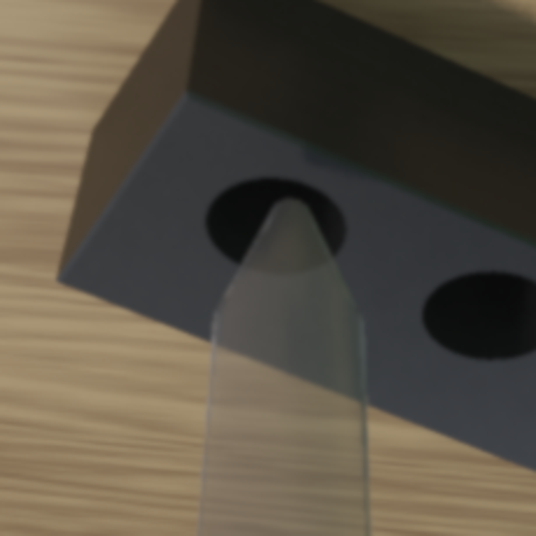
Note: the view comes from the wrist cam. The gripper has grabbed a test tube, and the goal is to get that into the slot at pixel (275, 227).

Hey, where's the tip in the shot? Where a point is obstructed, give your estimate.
(290, 210)
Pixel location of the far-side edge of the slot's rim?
(273, 274)
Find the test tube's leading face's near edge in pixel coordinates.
(291, 199)
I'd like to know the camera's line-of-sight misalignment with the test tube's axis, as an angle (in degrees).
52
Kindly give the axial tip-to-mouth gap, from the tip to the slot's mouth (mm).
6
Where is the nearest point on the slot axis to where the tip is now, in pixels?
(272, 273)
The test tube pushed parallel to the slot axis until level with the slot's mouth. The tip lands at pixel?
(293, 165)
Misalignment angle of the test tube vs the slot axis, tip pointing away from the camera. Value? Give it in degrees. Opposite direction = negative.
-1
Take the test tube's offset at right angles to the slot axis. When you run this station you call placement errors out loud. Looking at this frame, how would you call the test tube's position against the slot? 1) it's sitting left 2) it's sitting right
2
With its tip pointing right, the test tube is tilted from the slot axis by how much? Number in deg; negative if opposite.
-1
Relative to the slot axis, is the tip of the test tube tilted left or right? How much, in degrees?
1° left
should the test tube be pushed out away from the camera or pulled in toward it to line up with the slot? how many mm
pushed out away from the camera, 10 mm
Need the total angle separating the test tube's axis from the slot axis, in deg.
2
